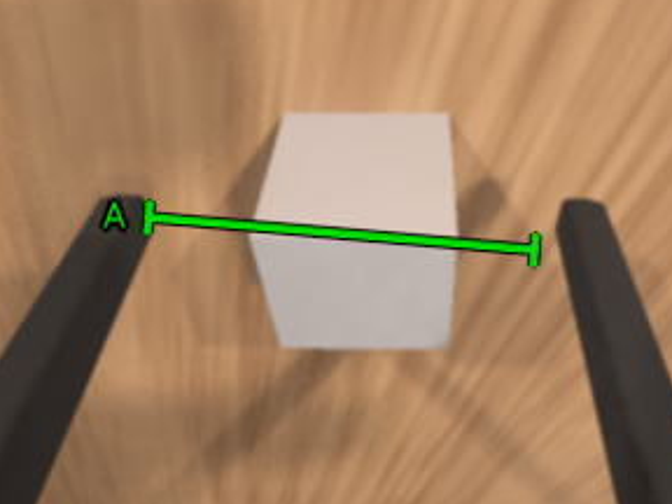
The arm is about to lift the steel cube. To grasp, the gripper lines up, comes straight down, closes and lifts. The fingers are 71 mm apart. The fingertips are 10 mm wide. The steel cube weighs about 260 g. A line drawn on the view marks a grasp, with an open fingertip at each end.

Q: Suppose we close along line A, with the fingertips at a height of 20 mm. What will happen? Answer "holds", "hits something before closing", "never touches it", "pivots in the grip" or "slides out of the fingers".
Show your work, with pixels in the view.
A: Open fingertips: [148, 217] and [534, 250]
Way in: clear.
The fingers overlap it by 12 mm from their tips.
Width at the pads: 33 mm
Once gripped, the pads press on it about 5° from head-on.
Weight: about 260 g
Center of mass: [365, 229], 3 mm horizontally from the middle of where it's gripped
The pads can hold that.
Answer: holds
